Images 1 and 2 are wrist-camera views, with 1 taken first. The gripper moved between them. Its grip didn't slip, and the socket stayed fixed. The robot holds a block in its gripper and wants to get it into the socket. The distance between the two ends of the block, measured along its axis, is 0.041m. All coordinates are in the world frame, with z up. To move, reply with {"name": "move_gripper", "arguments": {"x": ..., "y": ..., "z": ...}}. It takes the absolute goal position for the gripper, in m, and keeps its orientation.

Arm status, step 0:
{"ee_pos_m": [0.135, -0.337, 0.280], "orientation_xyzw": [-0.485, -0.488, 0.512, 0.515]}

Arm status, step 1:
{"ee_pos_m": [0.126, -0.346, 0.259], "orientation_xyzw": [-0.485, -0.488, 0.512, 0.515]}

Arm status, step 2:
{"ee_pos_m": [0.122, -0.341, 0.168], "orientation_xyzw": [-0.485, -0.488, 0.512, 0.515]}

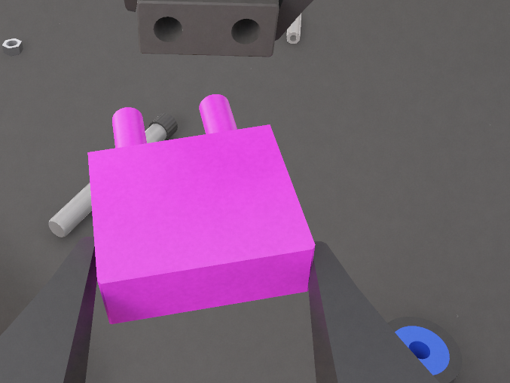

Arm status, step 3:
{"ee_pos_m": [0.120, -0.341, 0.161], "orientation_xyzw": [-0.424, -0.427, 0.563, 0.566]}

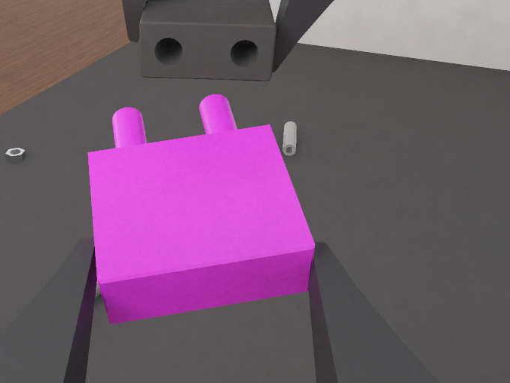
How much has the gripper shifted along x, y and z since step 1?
[-0.006, 0.005, -0.098]

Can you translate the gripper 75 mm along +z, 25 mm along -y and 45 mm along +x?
{"name": "move_gripper", "arguments": {"x": 0.165, "y": -0.366, "z": 0.236}}

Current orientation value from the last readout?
[-0.424, -0.427, 0.563, 0.566]
